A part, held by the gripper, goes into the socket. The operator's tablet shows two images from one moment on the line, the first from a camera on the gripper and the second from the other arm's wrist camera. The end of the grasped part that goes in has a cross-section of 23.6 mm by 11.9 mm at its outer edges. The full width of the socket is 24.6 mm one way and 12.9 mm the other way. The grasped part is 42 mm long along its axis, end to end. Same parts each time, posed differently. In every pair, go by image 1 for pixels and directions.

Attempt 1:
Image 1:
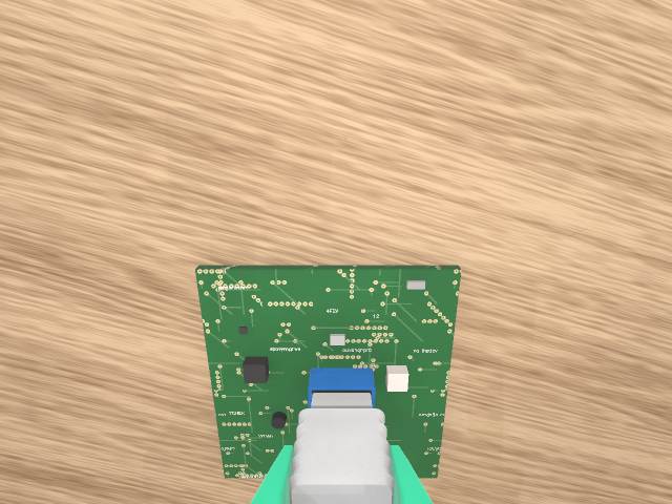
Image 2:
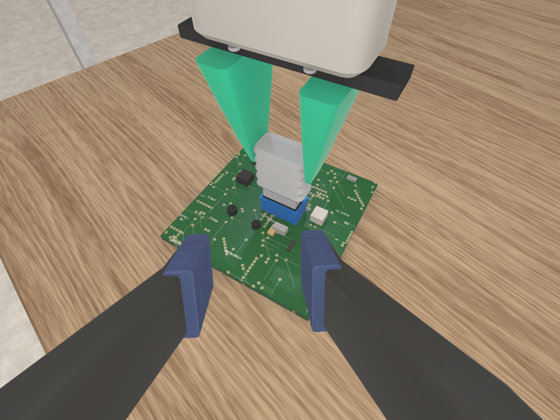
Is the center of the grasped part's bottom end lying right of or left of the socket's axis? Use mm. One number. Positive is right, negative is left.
0.0
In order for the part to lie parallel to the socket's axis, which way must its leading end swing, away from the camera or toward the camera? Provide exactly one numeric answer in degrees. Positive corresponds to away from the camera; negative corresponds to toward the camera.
0
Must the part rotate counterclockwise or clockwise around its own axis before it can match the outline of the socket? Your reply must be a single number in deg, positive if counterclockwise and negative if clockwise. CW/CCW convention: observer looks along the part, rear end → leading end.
0
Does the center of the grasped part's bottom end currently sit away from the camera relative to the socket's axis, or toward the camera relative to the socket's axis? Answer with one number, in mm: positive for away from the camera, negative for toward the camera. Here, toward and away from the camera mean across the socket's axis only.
0.0
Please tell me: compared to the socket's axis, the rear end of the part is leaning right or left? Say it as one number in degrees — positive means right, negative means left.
0
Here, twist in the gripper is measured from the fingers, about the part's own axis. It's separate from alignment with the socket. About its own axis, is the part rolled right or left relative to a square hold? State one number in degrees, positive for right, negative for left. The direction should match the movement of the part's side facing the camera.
0
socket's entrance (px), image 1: x=341, y=403
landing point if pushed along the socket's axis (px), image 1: x=341, y=403
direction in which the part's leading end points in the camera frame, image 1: [0.00, -0.32, 0.95]

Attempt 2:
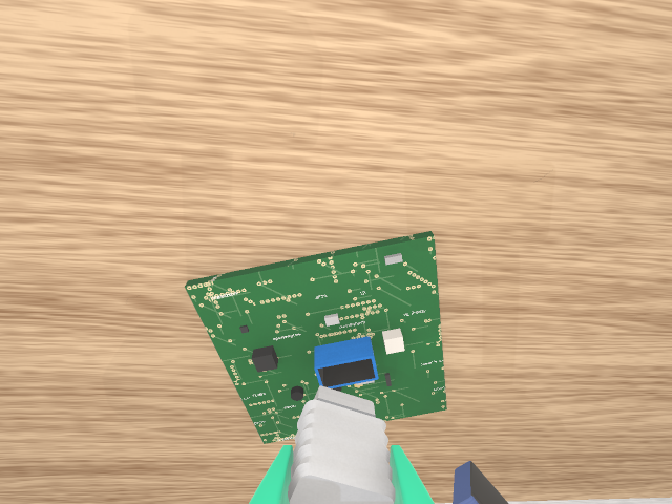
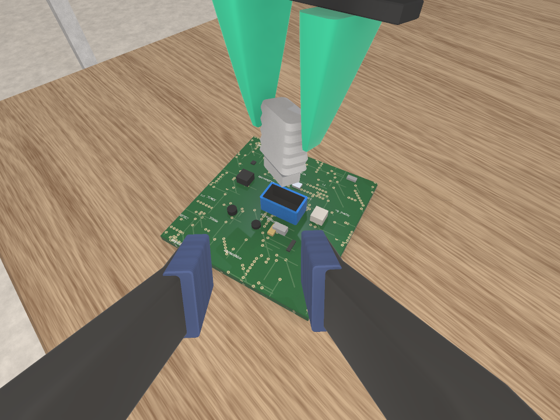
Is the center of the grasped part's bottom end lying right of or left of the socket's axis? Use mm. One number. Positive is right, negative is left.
-3.5
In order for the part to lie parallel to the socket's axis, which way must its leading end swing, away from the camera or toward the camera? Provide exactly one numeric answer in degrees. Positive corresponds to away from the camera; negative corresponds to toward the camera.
-11
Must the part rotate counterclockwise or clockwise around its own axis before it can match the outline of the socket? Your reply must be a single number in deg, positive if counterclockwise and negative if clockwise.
32
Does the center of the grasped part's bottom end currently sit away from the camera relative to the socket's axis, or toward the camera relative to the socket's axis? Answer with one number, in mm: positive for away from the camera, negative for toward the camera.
-1.9
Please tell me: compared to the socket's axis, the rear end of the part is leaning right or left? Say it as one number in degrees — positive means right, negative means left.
-3
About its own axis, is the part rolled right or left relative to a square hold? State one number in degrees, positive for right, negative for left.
20
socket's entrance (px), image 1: x=346, y=373
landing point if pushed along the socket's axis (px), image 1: x=339, y=371
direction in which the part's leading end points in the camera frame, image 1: [0.00, -0.32, 0.95]
